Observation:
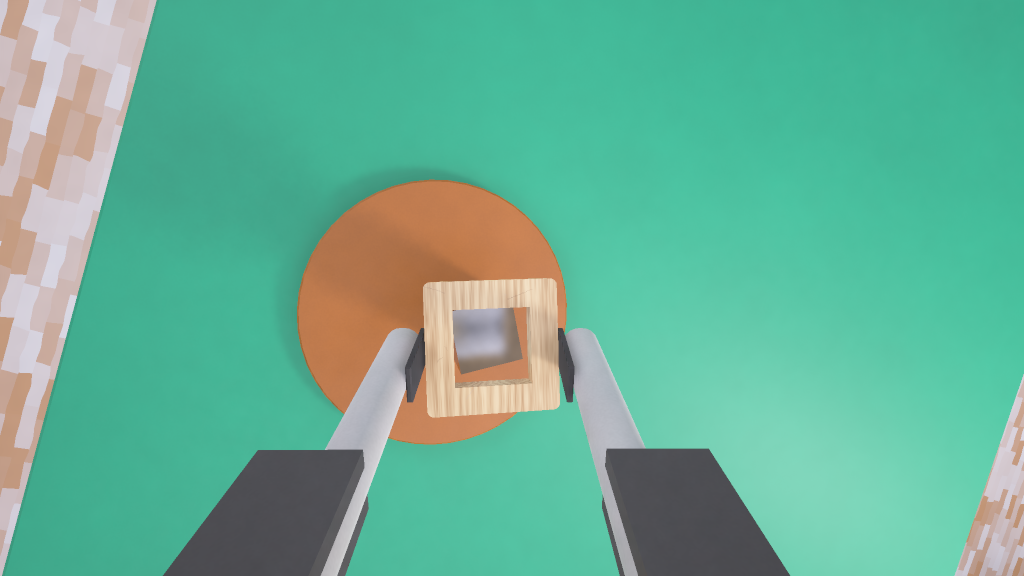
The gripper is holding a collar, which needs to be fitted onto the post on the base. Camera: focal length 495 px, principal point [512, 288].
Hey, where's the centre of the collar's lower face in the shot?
[490, 343]
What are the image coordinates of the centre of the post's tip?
[486, 336]
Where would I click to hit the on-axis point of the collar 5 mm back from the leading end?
[491, 345]
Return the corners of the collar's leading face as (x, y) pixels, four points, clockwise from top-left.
[423, 282], [551, 277], [555, 402], [428, 411]
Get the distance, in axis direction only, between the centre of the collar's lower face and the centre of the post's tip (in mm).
12.6
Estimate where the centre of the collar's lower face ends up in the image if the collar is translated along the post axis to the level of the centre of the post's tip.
[484, 336]
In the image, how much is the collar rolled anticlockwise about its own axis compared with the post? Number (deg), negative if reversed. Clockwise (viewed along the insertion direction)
-10
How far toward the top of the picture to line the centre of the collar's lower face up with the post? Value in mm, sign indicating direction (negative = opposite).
0.3
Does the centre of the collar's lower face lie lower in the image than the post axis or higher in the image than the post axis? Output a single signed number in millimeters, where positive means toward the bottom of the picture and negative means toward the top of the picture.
0.3
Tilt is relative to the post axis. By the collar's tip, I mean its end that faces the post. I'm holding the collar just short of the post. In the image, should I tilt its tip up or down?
Up
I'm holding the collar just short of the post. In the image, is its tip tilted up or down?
Down
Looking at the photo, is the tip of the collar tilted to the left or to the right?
To the right.
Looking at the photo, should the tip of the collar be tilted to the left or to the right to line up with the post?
To the left.
